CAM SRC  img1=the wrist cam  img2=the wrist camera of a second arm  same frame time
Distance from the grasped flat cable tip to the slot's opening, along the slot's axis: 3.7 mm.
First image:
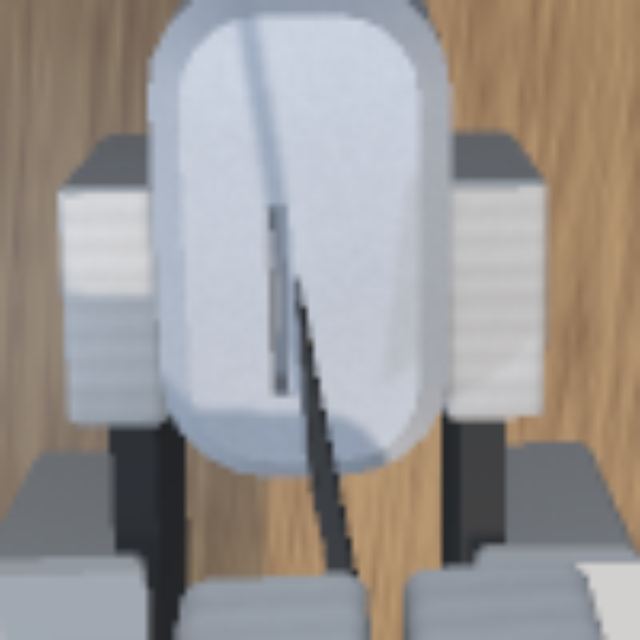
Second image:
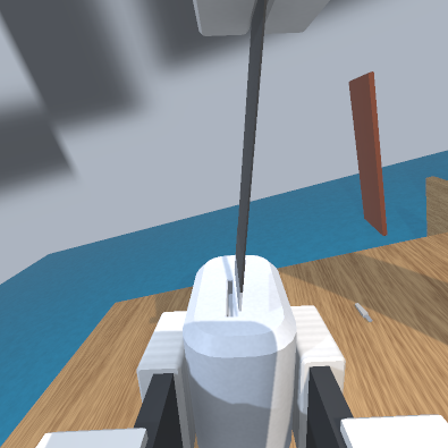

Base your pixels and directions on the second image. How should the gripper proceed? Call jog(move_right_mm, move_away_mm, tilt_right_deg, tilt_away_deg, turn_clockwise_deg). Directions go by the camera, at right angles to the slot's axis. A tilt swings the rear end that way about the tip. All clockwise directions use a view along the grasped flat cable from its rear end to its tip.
jog(-1.6, 3.4, -6, 5, 2)
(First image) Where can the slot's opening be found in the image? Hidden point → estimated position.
(279, 303)
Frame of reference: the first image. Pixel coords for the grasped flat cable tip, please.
(302, 364)
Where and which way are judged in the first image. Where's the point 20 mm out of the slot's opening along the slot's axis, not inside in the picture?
(269, 415)
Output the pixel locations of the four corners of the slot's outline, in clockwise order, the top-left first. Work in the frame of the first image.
(269, 209), (285, 209), (289, 393), (274, 393)
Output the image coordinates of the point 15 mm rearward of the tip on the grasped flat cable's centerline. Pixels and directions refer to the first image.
(322, 474)
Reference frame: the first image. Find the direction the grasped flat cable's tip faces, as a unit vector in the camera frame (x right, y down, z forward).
[-0.13, -0.35, 0.93]
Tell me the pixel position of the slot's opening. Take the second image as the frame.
(230, 295)
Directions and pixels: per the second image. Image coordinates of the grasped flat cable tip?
(237, 288)
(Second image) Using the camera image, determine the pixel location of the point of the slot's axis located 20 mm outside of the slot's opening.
(224, 202)
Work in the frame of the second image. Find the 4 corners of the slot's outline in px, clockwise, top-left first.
(227, 279), (232, 279), (232, 315), (226, 316)
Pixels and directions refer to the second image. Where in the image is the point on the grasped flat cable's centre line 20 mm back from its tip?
(244, 187)
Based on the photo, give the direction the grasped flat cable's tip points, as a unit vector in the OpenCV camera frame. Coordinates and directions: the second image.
[-0.06, 0.89, 0.44]
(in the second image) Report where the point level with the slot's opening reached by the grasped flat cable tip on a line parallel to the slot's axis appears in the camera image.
(238, 304)
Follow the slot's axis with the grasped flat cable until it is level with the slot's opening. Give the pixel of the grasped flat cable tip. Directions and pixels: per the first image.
(303, 345)
